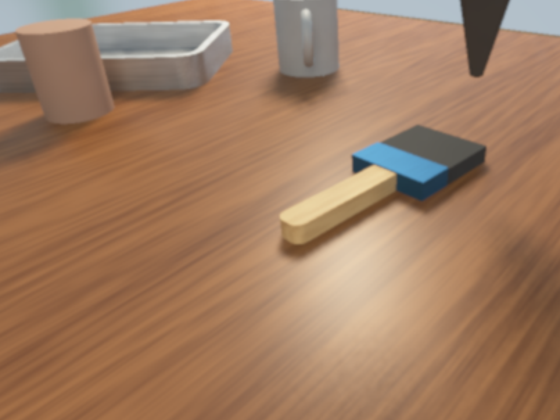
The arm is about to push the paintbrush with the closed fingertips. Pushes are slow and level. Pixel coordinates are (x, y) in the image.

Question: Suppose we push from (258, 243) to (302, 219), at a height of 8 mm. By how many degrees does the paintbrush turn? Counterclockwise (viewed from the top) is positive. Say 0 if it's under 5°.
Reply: 0
